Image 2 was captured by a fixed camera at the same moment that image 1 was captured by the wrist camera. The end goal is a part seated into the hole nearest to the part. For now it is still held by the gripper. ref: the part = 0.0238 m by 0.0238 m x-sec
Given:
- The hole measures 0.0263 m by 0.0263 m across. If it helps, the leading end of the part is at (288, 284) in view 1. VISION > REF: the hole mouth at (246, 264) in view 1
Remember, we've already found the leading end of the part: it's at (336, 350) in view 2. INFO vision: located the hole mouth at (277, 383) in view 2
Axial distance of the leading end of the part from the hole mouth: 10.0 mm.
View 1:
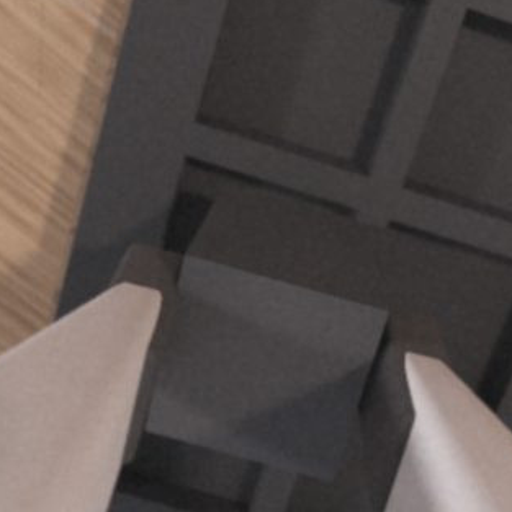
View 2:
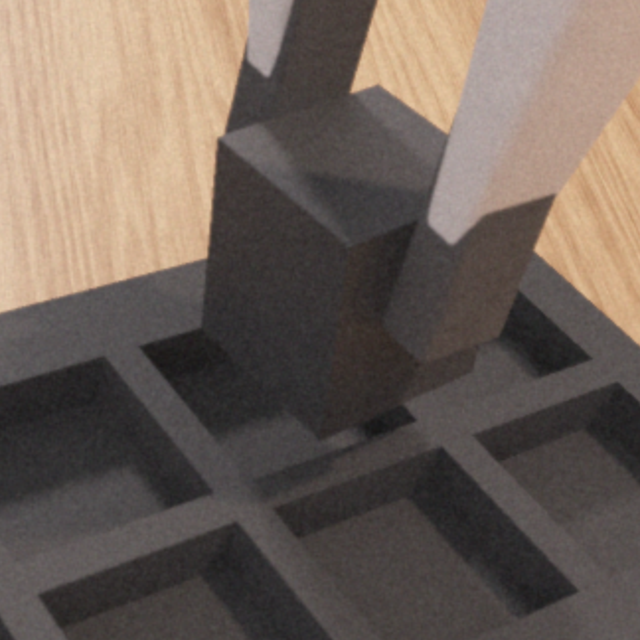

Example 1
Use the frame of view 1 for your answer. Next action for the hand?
Swing the part's back end 3.7° right and 3.6° towards the camera, pivoting on its leading end. Turn it 2.8° clockwise, as seen from its back end. Shift the part 0.7 cm left and 0.2 cm away from the camera. Then push it straight in.
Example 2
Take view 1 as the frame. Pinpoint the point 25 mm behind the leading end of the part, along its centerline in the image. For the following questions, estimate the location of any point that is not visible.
(265, 362)
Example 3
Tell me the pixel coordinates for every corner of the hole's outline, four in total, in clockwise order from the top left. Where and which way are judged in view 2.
(137, 346), (302, 298), (418, 421), (249, 480)
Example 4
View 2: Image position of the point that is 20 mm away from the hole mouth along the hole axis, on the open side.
(307, 260)
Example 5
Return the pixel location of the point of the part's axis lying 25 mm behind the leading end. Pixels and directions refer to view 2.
(361, 181)
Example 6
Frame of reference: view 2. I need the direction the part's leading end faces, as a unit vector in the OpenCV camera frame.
[-0.08, 0.77, 0.64]
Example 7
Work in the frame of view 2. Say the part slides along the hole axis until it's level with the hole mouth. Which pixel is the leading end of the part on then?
(319, 409)
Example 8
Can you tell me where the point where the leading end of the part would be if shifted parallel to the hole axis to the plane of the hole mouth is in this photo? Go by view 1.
(291, 262)
